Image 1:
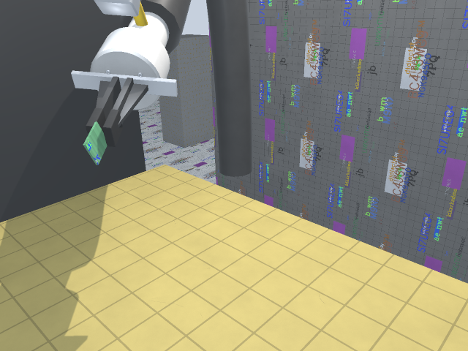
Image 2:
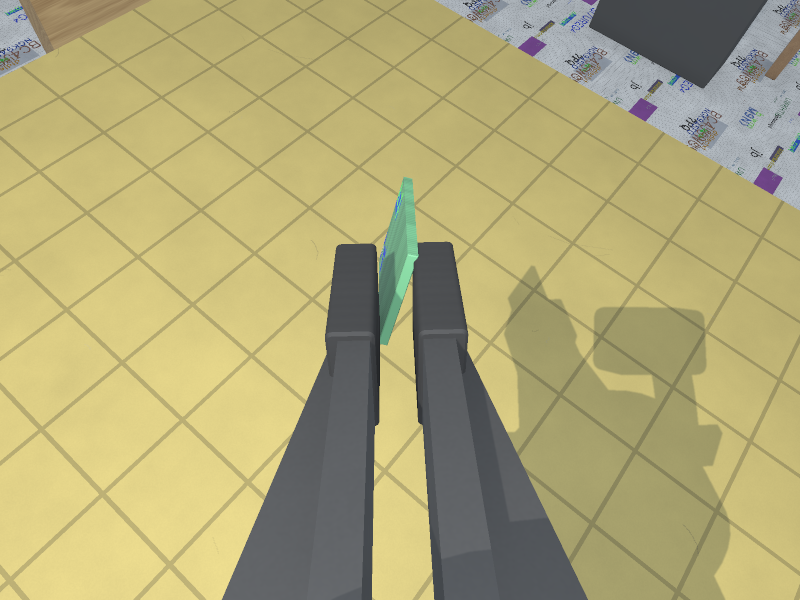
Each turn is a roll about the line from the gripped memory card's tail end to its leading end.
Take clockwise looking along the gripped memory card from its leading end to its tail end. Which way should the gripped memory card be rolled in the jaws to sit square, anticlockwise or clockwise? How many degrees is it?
clockwise, 15.8 deg
